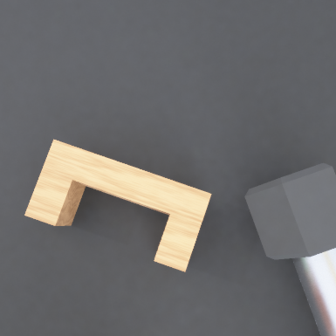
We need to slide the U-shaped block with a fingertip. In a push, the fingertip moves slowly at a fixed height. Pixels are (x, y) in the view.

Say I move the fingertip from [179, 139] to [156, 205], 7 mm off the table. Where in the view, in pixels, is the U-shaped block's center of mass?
[124, 197]

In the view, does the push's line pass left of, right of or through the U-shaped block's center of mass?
Right of it

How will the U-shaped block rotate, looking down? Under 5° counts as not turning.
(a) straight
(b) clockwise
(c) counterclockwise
b
